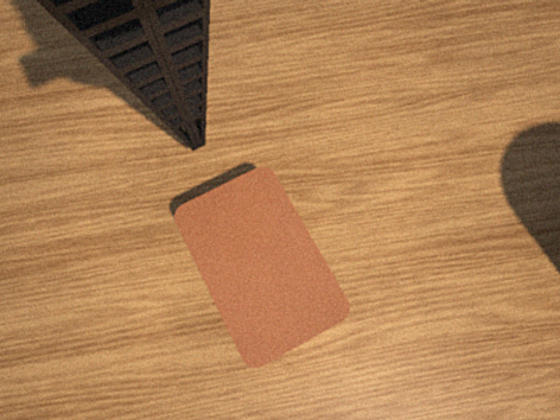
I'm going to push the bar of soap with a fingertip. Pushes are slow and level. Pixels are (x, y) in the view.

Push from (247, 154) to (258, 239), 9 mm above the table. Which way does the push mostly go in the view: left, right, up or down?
down

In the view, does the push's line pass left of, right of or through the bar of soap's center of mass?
Through it

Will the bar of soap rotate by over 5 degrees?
No.
